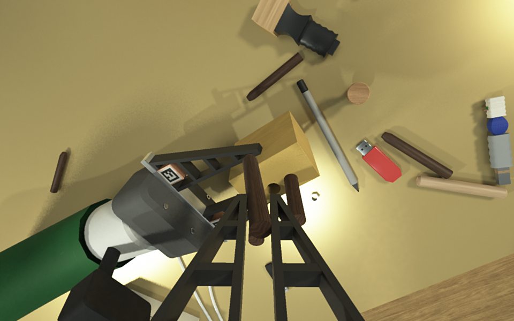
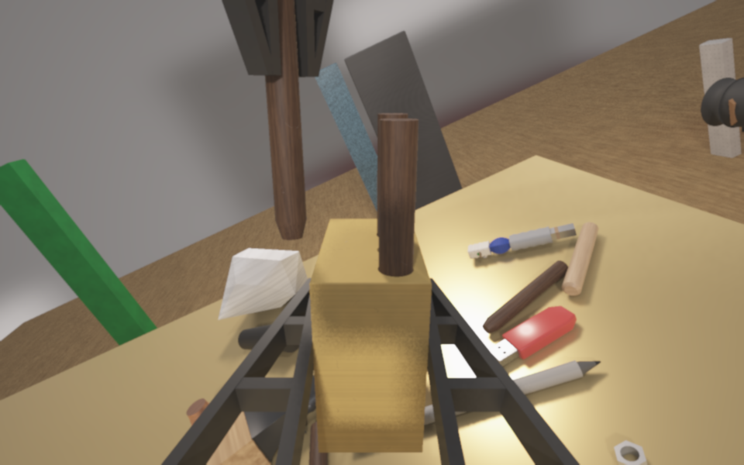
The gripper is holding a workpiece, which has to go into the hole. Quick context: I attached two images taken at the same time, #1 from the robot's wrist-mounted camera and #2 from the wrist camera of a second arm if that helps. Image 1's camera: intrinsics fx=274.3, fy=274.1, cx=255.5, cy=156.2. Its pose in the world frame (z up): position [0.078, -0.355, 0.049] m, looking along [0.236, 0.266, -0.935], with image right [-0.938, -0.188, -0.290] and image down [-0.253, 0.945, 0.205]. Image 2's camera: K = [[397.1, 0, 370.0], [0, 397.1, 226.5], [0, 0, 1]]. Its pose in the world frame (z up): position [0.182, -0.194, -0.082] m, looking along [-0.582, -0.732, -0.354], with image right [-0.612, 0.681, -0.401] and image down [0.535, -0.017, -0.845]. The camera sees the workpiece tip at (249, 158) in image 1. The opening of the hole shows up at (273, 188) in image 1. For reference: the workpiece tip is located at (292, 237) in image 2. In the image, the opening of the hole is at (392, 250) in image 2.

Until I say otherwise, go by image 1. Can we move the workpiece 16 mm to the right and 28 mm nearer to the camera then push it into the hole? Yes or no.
No. That move goes the wrong way. Swing the workpiece's rear end 6 degrees to the left and 6 degrees further from the camera, pivoting on its leading end. Shift the workpiece 16 mm to the right and 28 mm further from the camera. Then slide it straight in.
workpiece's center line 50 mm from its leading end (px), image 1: (256, 200)
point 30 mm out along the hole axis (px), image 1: (275, 217)
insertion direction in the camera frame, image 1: [0.01, -0.51, 0.86]
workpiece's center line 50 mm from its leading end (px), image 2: (281, 74)
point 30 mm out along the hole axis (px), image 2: (394, 156)
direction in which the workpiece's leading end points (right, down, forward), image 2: [0.03, 0.98, 0.18]
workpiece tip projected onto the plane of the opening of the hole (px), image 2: (293, 248)
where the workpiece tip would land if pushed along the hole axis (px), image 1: (249, 155)
